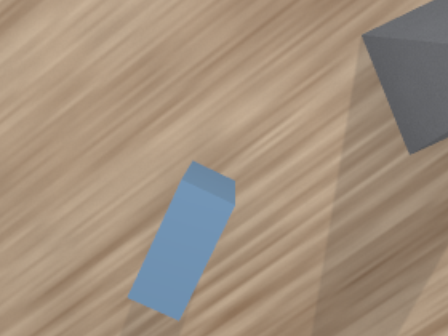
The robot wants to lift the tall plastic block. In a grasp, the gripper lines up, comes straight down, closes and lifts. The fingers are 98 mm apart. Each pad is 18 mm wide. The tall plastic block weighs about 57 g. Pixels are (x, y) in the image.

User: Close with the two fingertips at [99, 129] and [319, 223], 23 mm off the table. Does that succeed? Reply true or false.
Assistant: true
